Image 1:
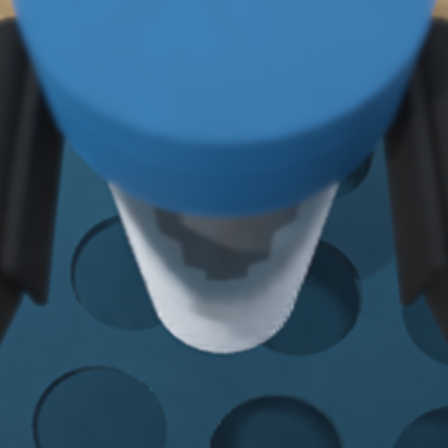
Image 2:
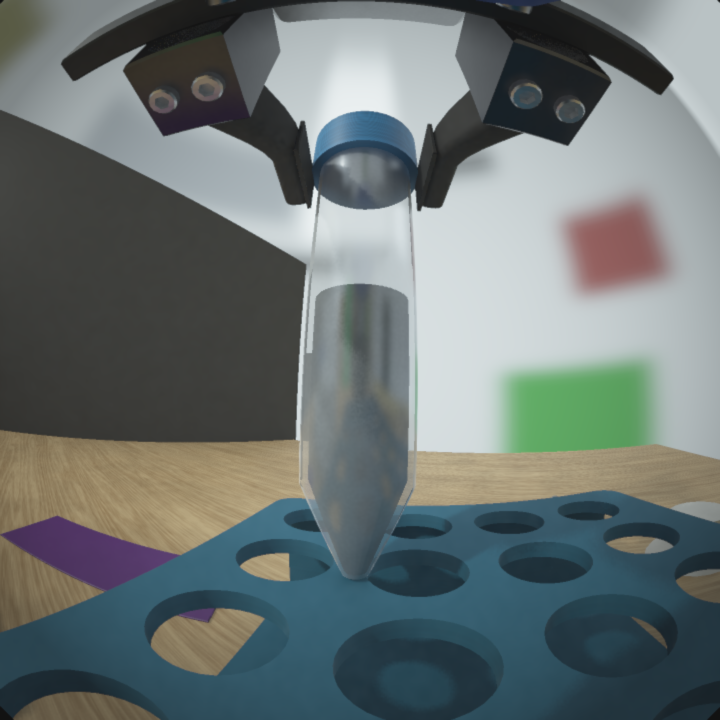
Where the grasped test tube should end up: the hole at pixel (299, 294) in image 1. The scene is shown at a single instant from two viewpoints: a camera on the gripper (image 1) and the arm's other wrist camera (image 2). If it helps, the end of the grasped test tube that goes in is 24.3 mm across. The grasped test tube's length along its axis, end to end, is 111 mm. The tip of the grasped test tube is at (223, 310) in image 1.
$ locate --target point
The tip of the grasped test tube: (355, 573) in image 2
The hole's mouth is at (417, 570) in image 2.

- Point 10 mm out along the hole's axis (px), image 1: (303, 282)
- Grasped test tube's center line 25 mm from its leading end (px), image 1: (223, 278)
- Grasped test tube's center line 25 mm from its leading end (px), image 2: (357, 468)
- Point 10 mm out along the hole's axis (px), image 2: (419, 533)
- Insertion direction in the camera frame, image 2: [-0.02, 0.98, -0.18]
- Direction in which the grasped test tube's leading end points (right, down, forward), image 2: [-0.02, 0.98, -0.18]
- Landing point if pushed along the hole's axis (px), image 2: (355, 577)
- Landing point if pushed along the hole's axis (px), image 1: (223, 311)
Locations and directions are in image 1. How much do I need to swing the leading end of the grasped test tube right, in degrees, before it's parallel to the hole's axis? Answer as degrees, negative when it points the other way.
0
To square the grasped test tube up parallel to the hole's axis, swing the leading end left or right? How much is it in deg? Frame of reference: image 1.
0°
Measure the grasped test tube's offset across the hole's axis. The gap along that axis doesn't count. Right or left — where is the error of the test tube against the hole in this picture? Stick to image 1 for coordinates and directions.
Left
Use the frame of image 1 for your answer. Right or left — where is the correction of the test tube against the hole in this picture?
Right
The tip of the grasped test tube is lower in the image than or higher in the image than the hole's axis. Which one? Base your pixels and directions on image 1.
Lower
